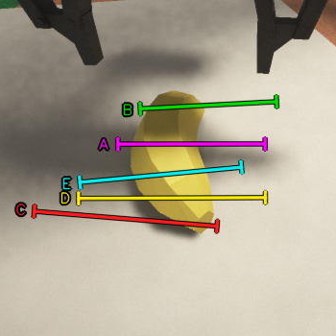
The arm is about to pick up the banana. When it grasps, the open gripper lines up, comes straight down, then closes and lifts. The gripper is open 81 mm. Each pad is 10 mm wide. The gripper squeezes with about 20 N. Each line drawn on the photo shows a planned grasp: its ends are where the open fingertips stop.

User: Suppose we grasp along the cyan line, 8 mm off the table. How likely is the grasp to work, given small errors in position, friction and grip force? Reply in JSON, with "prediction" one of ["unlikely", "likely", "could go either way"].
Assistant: {"prediction": "likely"}
